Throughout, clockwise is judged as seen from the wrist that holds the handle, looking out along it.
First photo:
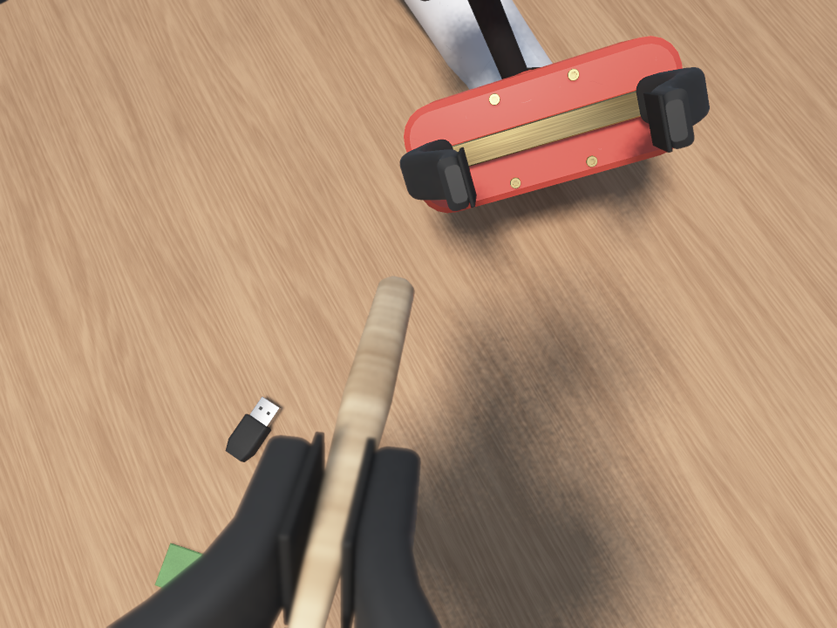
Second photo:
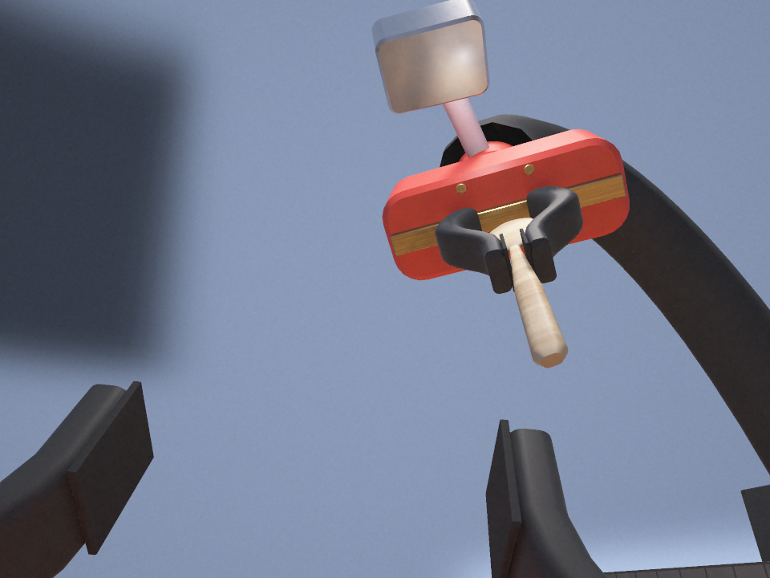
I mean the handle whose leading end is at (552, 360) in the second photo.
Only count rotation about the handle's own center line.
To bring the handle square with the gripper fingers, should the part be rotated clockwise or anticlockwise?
anticlockwise
